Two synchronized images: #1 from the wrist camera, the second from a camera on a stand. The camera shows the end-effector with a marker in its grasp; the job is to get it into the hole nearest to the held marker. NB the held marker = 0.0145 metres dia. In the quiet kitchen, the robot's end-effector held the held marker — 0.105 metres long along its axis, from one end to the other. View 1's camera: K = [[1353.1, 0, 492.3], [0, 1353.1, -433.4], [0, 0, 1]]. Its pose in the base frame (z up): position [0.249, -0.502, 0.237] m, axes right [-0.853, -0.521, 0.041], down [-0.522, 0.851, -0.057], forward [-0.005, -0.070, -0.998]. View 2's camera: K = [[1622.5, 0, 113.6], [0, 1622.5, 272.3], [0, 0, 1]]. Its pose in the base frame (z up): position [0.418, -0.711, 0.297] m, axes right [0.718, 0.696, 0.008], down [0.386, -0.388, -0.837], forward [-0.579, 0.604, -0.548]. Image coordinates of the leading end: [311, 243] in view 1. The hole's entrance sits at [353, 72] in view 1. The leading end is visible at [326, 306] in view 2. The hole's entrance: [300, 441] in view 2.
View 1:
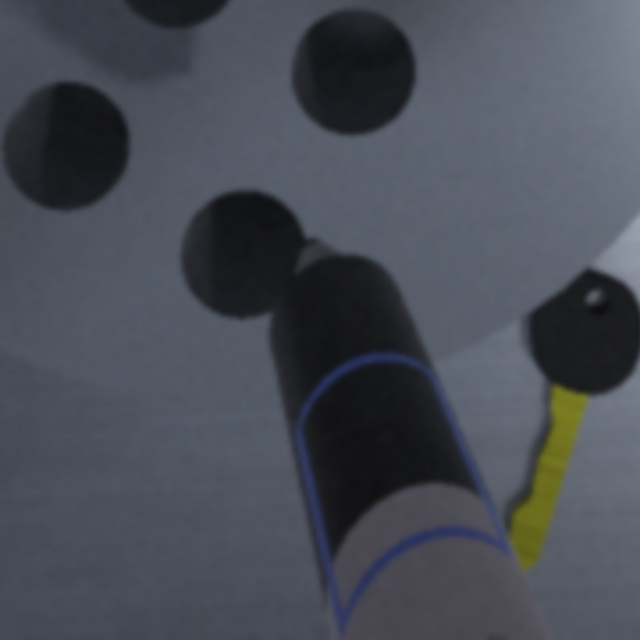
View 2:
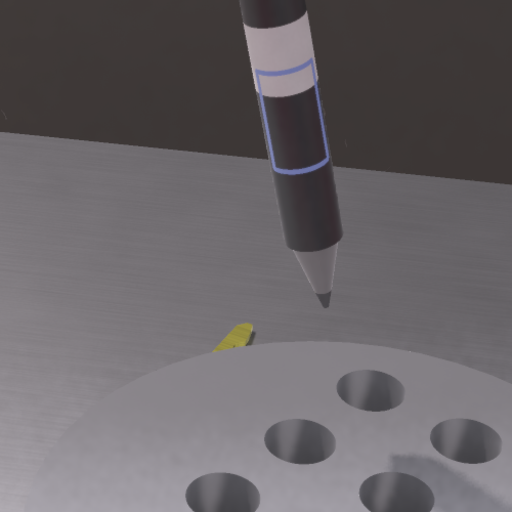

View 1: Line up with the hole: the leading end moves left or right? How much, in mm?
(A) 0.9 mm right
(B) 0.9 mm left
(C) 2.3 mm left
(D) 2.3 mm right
A
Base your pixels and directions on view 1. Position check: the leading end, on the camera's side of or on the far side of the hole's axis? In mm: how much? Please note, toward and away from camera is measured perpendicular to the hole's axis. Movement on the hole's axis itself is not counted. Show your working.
View 1: leading end at [311, 243], hole at [353, 72]
View 2: leading end at [326, 306], hole at [300, 441]
Let g be the gap along the axis, d the offset away from view 1's camera, and s the offset to the right in view 1
s ≈ -0.9 mm
In view 1 it looks 19.8 mm out along the axis: 0.3 g + 0.95 d + 0.01 s = 19.8
In view 2 it looks 34.0 mm out along the axis: 0.78 g + 0.6 d + 0.17 s = 34.0
Solving: g = 36.6 mm, d = 9.3 mm
So: far side, 9.3 mm
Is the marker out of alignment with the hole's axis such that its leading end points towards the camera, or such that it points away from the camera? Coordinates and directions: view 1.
away
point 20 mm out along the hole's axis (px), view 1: [344, 119]
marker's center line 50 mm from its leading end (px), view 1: [390, 489]
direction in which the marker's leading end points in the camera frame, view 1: [-0.26, 0.06, 0.96]
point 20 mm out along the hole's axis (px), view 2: [305, 379]
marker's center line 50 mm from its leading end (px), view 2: [294, 129]
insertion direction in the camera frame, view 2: [-0.01, 0.84, 0.55]
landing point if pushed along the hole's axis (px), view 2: [314, 421]
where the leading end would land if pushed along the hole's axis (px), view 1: [334, 133]
